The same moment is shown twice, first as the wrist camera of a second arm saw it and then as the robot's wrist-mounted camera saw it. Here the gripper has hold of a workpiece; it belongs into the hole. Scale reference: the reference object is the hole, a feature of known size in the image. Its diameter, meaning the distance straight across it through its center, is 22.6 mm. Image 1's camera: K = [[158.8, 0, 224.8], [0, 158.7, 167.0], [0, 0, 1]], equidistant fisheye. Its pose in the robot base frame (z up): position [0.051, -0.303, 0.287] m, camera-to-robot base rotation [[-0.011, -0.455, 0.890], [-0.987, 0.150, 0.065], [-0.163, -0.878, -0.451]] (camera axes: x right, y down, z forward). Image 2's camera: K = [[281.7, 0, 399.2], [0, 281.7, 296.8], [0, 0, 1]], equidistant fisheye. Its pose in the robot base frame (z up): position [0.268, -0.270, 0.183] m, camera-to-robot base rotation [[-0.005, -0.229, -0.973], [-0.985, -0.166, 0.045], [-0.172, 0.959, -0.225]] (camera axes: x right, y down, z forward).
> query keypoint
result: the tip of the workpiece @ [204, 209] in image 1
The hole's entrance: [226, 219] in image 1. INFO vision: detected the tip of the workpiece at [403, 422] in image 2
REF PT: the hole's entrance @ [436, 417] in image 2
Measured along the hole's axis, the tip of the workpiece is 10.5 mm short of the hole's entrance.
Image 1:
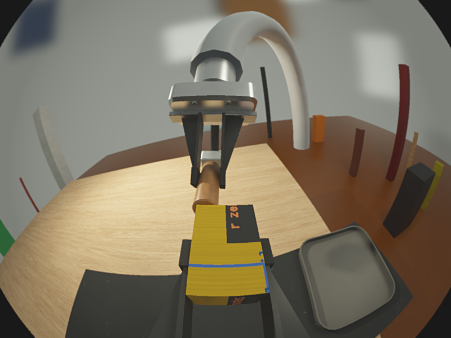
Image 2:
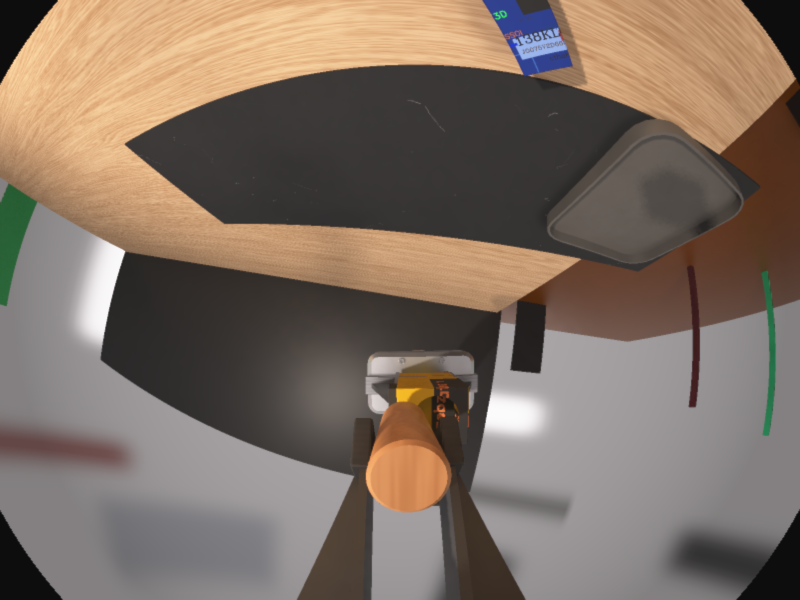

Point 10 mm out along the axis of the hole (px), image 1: [226, 209]
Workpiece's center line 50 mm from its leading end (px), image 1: [210, 176]
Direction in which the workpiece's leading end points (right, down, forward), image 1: [0.00, 0.46, -0.89]
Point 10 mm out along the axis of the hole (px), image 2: [438, 423]
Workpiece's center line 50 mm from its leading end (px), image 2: [407, 458]
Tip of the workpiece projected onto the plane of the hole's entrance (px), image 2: [403, 415]
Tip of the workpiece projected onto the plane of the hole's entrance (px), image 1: [203, 220]
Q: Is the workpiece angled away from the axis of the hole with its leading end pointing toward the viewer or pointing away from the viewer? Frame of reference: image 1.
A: Toward
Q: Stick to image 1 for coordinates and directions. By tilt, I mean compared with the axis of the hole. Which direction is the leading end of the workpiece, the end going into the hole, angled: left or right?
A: left
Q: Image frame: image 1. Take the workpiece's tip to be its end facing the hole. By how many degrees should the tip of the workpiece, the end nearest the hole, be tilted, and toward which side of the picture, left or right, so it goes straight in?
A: 2° to the right
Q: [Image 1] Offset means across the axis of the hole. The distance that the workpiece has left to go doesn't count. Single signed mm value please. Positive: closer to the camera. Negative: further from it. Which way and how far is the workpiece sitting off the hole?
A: -2.0
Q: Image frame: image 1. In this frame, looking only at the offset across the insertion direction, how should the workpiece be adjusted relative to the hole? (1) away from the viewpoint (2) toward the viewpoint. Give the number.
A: 2
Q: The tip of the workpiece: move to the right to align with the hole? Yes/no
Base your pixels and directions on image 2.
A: Yes
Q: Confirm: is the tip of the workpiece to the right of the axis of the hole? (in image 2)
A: No
